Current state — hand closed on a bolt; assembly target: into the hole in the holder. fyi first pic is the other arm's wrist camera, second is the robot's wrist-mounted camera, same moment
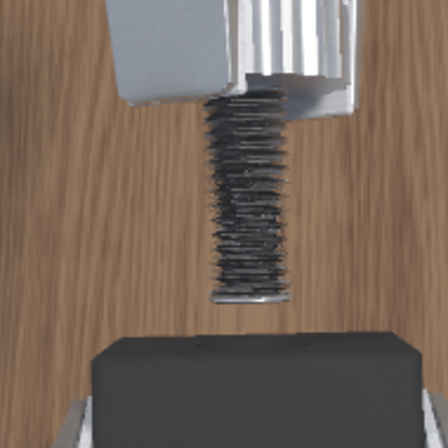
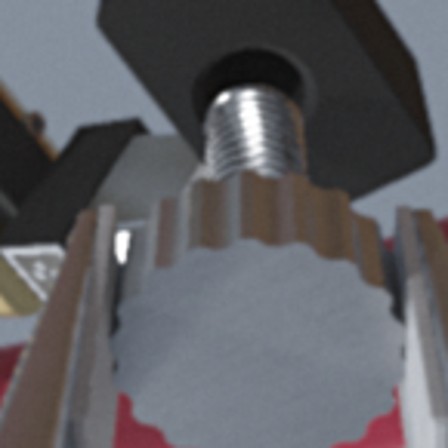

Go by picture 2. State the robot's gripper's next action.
It's lined up and straight, so guide it straight in.
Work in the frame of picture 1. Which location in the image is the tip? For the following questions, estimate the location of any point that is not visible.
(250, 301)
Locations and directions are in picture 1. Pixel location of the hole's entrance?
(252, 344)
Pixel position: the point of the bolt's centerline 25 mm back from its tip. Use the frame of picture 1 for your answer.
(245, 117)
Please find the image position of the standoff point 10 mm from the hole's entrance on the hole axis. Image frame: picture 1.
(249, 270)
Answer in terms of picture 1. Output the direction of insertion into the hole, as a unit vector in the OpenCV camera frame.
[0.03, 1.00, -0.04]
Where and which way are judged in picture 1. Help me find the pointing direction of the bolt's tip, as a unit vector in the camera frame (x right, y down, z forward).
[0.03, 1.00, -0.04]
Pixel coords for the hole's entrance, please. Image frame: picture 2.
(254, 97)
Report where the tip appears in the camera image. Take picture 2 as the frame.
(254, 124)
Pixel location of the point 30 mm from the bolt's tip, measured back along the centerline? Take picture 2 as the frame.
(257, 291)
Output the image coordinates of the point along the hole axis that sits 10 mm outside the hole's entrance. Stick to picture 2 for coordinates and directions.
(254, 143)
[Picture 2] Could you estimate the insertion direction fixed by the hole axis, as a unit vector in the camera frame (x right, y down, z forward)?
[0.04, -0.44, 0.90]
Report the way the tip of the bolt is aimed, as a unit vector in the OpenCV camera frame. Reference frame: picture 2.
[0.04, -0.44, 0.90]
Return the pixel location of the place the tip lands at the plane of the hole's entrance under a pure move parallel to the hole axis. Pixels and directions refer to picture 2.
(254, 97)
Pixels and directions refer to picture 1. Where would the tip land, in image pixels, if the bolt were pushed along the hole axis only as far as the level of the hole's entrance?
(252, 344)
